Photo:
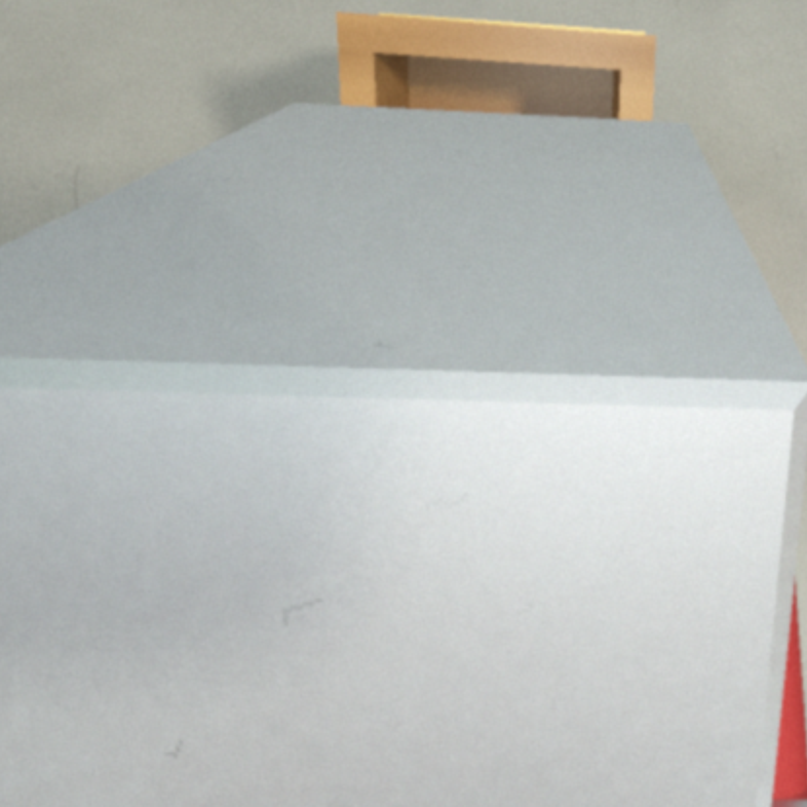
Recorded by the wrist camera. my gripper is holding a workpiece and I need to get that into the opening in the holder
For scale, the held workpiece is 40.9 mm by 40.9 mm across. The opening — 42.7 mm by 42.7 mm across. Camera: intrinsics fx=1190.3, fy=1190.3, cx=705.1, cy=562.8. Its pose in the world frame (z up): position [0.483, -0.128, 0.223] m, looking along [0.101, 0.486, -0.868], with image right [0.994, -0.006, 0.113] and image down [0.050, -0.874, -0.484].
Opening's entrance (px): x=498, y=188
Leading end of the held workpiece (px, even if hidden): x=498, y=303
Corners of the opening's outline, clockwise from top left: x=373, y=52, x=620, y=69, x=612, y=310, x=383, y=300
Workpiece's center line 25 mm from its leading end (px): x=478, y=371
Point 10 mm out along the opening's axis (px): x=495, y=194
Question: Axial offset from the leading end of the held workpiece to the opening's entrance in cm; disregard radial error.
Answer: Unclear from nearly end-on: probably 8.40 to 10.80 cm. A side view would help.
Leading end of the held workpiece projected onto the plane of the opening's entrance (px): x=528, y=203
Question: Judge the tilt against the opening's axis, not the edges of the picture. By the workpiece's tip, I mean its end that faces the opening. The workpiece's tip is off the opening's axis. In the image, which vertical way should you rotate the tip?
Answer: Down
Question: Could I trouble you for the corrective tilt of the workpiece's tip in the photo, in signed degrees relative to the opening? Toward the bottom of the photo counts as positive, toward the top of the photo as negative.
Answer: +4°
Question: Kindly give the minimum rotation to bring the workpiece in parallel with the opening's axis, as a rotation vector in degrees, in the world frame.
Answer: [-4, 1, 1]
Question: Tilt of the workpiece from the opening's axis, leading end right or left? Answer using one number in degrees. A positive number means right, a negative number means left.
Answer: 1
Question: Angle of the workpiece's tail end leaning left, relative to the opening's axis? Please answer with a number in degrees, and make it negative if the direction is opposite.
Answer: 1
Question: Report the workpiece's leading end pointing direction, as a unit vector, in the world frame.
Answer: [-0.01, 0.83, -0.56]
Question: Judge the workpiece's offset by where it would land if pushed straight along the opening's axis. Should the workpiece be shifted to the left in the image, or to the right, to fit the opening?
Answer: It should be shifted to the left.
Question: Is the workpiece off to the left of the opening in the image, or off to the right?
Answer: It's off to the right.
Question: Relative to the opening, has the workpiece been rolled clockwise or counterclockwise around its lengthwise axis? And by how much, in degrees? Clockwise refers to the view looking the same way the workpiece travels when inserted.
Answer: 1° counterclockwise
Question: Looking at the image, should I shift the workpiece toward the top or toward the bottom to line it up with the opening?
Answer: Shift it toward the top of the image.
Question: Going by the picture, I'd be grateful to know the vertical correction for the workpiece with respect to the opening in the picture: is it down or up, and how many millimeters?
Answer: Up, 2.8 mm
